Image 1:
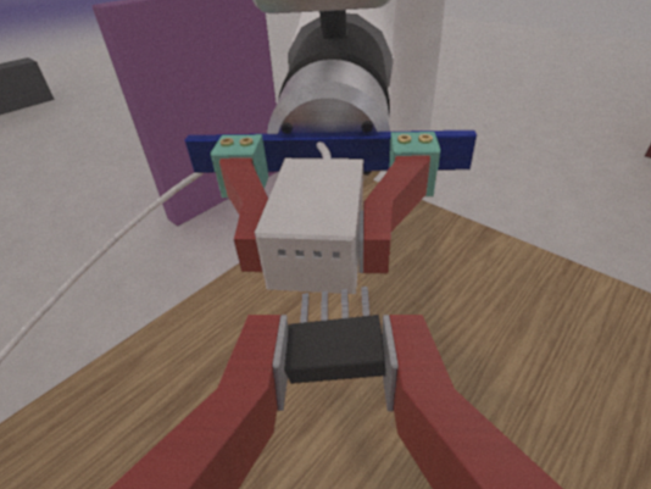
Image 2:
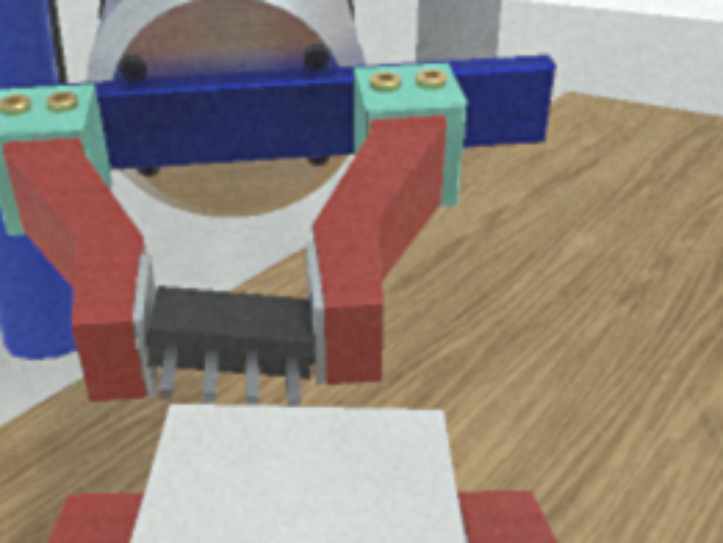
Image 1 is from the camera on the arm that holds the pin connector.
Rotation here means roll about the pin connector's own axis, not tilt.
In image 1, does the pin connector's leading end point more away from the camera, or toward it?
away
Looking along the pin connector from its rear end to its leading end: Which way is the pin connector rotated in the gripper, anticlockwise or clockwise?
anticlockwise
